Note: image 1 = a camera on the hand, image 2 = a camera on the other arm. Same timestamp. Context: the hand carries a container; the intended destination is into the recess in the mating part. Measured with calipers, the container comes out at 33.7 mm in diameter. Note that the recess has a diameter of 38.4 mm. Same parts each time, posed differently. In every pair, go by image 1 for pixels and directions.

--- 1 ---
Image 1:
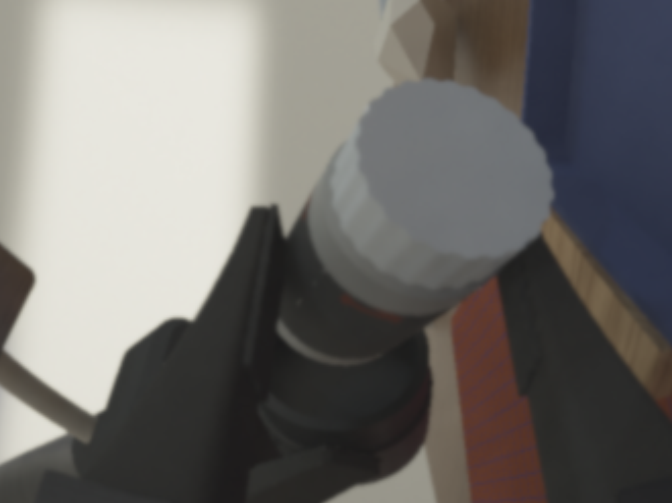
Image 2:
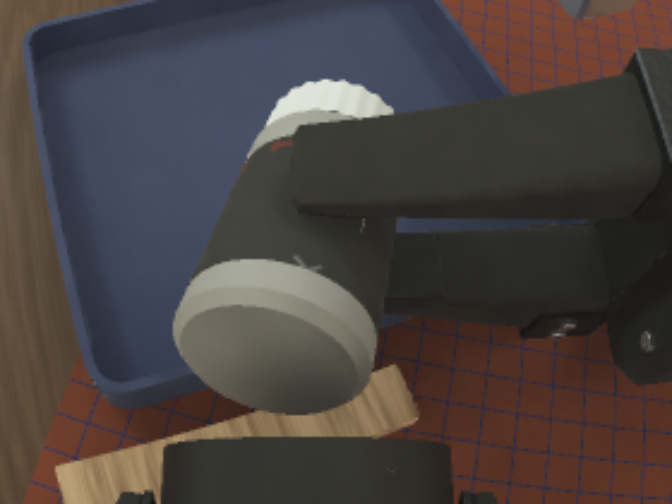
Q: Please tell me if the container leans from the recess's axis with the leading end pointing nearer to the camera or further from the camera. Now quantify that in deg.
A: 16.4° further

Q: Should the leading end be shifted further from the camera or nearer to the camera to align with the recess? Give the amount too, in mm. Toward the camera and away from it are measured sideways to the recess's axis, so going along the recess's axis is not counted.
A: 6.3 mm nearer

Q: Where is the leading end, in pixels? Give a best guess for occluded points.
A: [336, 299]

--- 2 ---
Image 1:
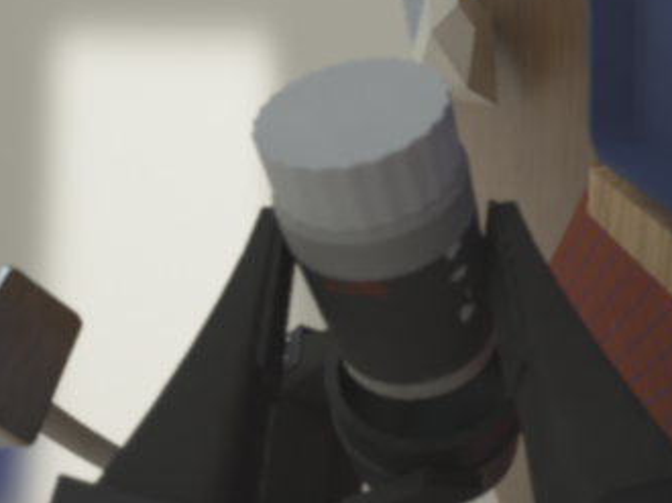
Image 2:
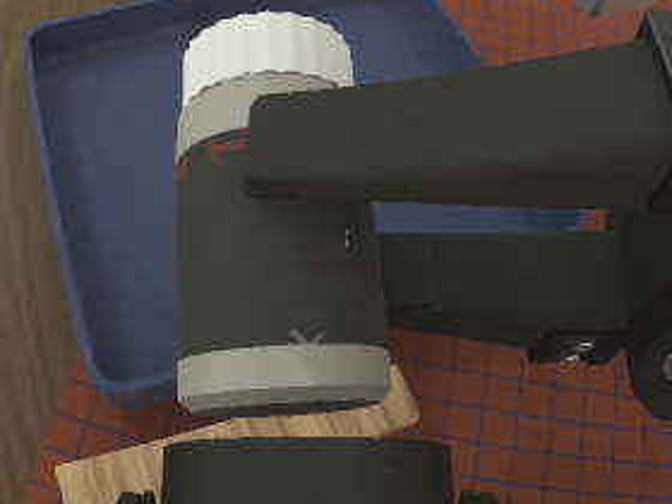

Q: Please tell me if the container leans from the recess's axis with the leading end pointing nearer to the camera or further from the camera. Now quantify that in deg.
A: 4.2° nearer

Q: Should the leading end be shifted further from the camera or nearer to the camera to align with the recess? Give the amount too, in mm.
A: 3.2 mm nearer

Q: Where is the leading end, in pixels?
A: [420, 339]

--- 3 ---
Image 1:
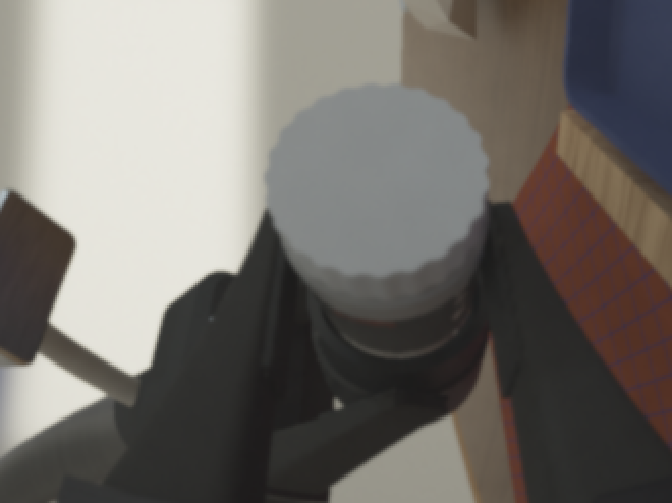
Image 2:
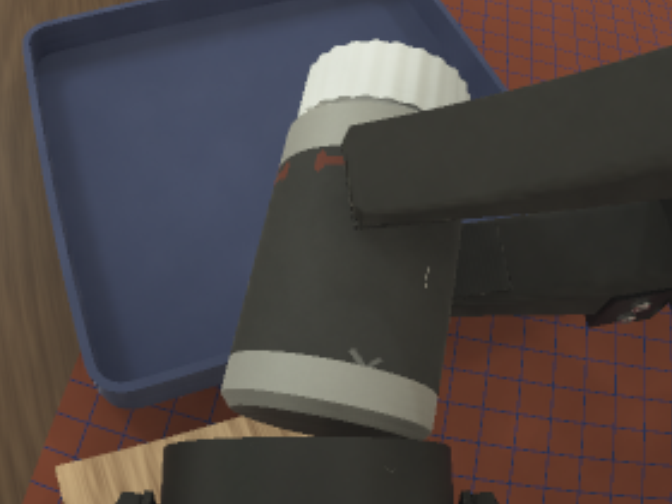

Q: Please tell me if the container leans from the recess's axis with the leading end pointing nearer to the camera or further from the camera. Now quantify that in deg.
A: 12.0° further

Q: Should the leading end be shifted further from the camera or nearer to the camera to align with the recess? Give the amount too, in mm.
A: 2.4 mm further

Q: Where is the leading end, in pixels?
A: [399, 292]
